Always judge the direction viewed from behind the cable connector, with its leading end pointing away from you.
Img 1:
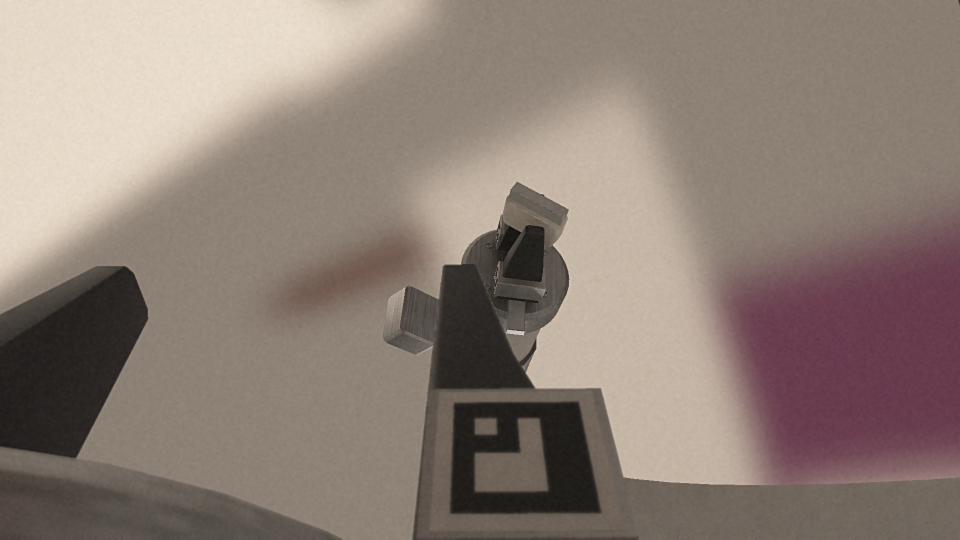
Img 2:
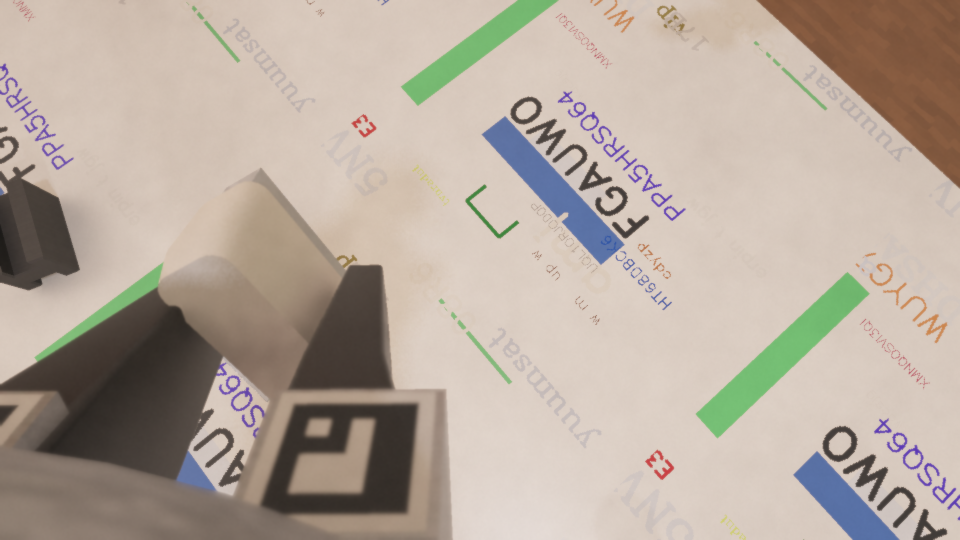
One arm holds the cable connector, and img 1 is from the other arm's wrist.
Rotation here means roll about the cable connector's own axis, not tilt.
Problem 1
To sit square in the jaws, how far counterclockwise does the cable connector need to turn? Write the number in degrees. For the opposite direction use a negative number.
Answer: -29

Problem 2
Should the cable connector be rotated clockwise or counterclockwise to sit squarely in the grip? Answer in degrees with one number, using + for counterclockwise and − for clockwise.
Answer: -29
